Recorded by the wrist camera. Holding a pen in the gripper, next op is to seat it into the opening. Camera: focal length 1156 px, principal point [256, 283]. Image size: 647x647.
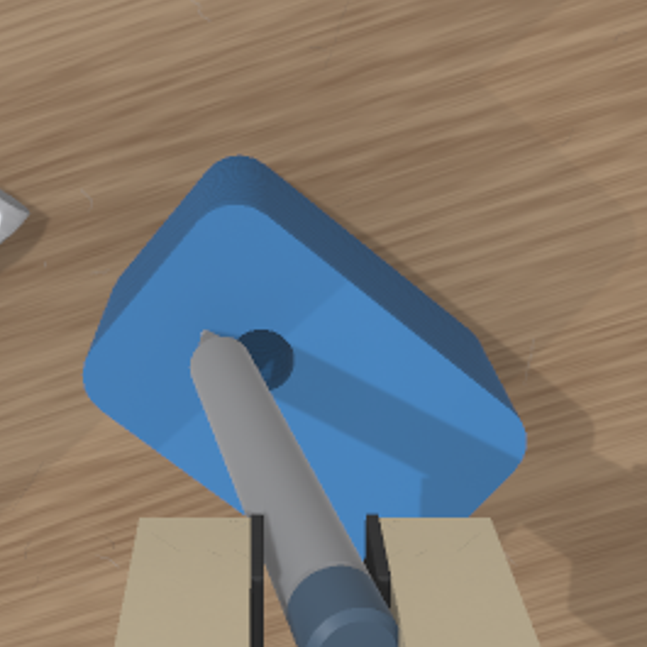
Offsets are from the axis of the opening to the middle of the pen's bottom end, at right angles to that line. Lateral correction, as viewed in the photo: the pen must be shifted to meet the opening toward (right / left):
Right
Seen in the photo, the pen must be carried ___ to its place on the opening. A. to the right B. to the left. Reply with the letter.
A
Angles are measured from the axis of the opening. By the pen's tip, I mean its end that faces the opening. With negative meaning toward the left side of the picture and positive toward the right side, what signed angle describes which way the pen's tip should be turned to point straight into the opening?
+11.1°
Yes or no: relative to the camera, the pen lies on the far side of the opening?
No
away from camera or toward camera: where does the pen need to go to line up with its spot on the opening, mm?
away from camera, 5 mm
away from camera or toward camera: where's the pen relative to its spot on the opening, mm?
toward camera, 5 mm
